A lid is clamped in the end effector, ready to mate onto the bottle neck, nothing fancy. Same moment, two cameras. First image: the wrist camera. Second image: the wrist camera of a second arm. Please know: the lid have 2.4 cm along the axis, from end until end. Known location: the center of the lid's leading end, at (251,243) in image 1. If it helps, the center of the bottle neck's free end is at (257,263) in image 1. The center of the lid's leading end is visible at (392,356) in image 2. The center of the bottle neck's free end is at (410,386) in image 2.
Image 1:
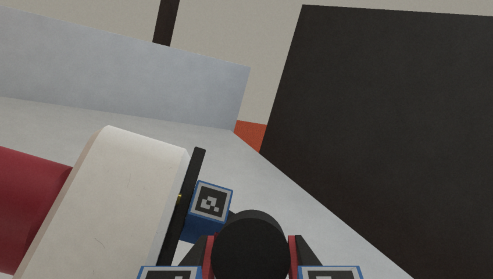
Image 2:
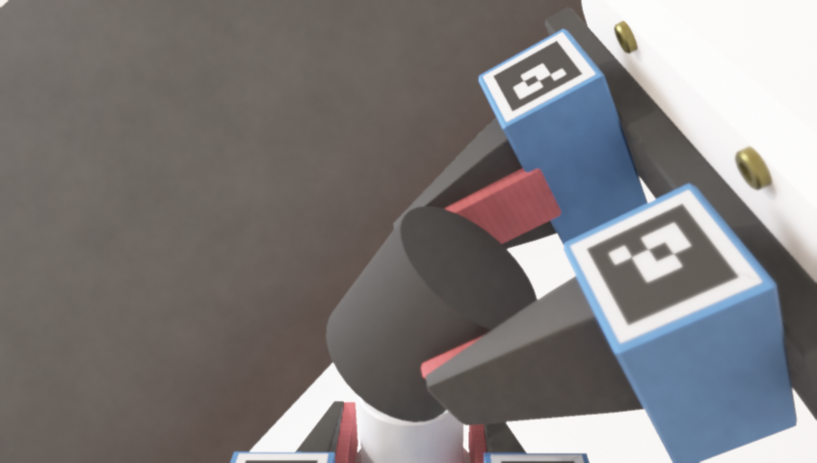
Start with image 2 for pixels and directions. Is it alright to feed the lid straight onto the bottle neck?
Not yet. Swing the lid's tail end 32 degrees left and 13 degrees away from the camera, pivoting on its leading end. Shift the lid 0.3 cm right and 0.7 cm away from the camera. Then guide it straight on.
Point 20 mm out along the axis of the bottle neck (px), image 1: (274,248)
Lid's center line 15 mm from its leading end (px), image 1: (251,251)
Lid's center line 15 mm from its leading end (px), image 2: (439,302)
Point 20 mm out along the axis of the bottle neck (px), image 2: (409,296)
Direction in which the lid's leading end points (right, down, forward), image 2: [-0.53, 0.69, 0.50]
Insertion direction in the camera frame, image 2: [0.02, 0.92, 0.40]
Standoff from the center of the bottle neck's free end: 1.2 cm
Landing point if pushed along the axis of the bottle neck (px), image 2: (393,410)
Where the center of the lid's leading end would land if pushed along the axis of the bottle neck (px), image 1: (243,252)
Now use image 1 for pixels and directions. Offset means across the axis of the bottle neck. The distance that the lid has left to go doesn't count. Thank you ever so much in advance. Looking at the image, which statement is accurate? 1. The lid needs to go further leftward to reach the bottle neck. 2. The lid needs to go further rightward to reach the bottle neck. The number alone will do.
2
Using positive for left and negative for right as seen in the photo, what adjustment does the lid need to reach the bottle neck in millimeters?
-6 mm
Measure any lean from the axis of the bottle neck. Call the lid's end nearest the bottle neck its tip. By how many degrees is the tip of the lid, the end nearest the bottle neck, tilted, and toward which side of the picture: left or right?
16° to the right
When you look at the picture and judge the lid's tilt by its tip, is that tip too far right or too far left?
The tip is too far right.
